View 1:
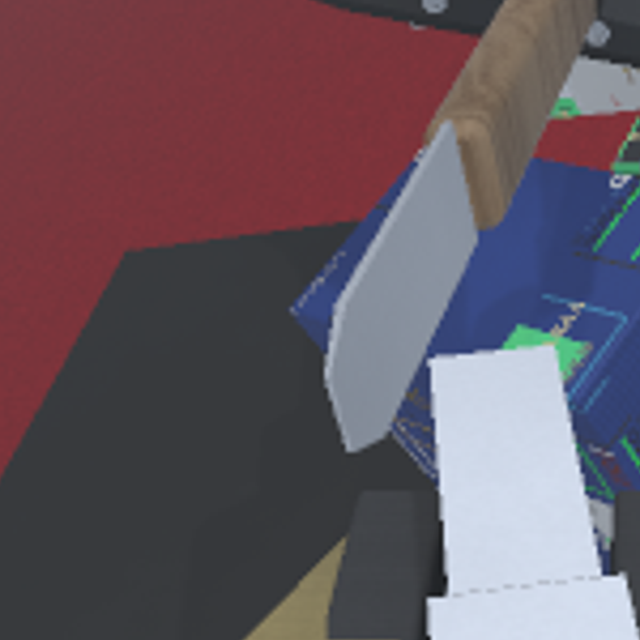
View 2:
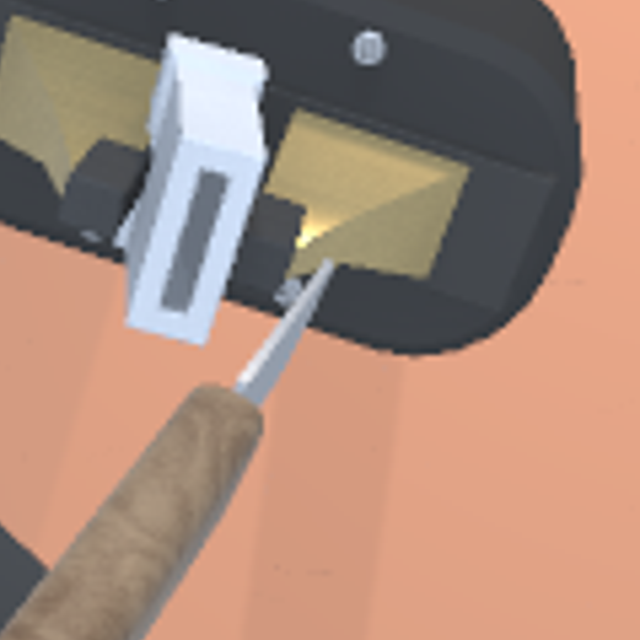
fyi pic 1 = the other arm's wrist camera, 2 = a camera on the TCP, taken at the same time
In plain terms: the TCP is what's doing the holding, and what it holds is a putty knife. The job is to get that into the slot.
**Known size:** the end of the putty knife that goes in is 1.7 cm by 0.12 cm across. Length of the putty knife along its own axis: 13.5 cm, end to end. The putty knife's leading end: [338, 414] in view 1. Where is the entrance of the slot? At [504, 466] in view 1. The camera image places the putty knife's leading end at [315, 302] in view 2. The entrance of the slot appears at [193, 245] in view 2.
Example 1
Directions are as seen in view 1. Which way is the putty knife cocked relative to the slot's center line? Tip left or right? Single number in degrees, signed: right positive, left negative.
-17

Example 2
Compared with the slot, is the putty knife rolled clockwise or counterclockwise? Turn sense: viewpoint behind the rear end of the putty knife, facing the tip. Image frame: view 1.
Clockwise

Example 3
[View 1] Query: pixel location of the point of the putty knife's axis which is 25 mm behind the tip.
[403, 292]

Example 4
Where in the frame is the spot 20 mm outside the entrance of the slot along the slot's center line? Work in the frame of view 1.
[488, 356]

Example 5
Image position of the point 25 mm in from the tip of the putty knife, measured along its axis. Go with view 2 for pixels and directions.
[271, 363]

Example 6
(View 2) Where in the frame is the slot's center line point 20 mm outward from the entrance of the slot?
[197, 300]

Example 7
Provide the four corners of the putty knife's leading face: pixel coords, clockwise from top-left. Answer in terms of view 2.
[328, 268], [332, 270], [301, 335], [297, 333]

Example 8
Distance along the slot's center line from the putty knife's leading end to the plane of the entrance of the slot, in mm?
11.1 mm

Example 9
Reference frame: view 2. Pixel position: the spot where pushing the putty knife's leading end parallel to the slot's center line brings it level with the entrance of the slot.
[308, 271]

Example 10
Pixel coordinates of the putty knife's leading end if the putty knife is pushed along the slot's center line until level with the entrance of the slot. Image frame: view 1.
[338, 479]

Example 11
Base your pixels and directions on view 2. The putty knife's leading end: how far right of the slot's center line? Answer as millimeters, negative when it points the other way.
14.8

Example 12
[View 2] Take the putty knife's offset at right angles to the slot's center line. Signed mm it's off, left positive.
-14.8 mm
